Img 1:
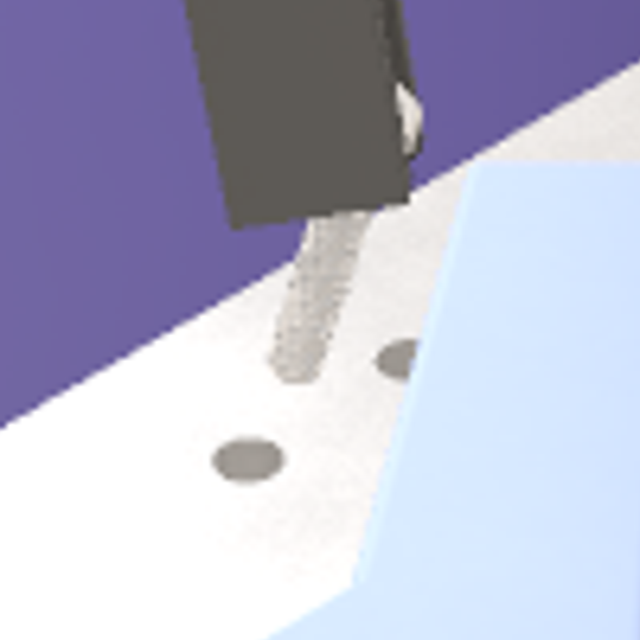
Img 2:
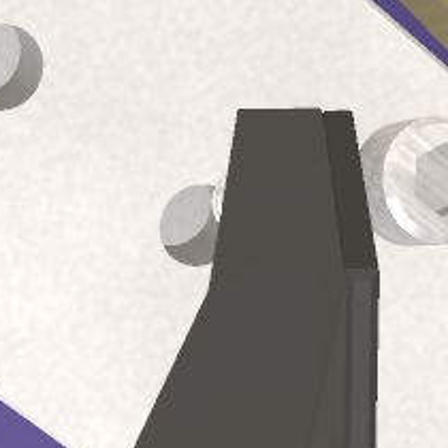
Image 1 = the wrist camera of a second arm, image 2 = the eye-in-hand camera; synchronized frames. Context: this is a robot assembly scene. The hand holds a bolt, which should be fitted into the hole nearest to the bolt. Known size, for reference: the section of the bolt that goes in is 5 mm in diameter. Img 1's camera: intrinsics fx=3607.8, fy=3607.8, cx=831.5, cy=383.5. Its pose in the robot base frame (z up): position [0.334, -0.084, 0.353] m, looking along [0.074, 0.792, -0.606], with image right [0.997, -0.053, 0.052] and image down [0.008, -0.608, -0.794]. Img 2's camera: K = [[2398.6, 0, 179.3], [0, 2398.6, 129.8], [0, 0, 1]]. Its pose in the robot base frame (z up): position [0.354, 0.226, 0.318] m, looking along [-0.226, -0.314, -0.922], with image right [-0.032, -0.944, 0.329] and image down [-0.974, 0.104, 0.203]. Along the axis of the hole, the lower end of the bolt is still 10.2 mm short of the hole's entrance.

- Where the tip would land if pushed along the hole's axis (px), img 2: [194, 171]
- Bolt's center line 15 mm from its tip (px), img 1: [333, 238]
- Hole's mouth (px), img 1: [249, 460]
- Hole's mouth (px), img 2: [199, 225]
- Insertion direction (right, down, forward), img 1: [-0.05, 0.79, 0.61]

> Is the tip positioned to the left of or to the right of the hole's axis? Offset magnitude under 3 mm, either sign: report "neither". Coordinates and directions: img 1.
Right

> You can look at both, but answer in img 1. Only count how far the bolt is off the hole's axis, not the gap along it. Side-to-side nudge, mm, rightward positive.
-4.3 mm
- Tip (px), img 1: [293, 366]
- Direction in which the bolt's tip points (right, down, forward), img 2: [-0.38, 0.07, 0.92]
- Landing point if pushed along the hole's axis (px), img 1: [297, 458]
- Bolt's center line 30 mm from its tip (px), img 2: [443, 179]

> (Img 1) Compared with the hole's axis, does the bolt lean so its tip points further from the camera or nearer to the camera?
Further
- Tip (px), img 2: [241, 202]
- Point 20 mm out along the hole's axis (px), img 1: [238, 276]
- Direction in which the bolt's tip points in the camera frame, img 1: [-0.32, 0.72, 0.62]
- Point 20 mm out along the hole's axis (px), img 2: [298, 295]

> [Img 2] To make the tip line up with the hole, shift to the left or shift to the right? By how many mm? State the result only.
Right, 0.4 mm

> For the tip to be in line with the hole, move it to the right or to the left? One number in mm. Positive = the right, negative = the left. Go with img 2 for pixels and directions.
0.4

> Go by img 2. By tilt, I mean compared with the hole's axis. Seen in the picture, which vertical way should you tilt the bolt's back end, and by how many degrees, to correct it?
Down, 16°

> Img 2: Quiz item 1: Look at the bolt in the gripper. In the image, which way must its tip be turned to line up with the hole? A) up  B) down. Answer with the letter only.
A
